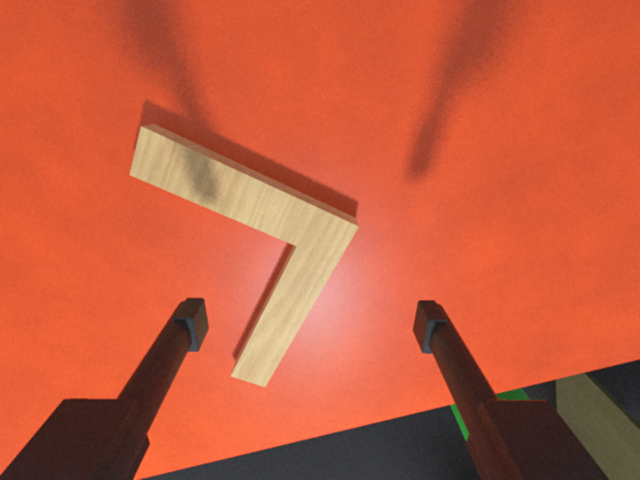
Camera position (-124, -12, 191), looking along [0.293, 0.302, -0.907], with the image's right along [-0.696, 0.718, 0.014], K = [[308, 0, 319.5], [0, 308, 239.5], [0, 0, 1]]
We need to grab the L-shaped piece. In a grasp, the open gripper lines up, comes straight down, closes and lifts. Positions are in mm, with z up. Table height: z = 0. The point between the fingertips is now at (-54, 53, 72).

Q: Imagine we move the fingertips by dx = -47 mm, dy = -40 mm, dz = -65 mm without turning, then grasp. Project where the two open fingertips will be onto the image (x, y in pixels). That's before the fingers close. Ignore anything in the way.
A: (232, 158) and (401, 161)

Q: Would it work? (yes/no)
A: no

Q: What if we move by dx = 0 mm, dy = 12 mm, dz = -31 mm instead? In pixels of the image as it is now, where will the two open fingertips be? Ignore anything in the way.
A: (241, 291) and (412, 293)

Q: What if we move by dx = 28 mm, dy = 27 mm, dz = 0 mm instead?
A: (218, 371) and (405, 372)

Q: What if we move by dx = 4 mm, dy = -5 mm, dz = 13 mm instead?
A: (183, 331) and (409, 333)

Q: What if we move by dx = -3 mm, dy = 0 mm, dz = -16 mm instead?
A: (220, 290) and (410, 292)
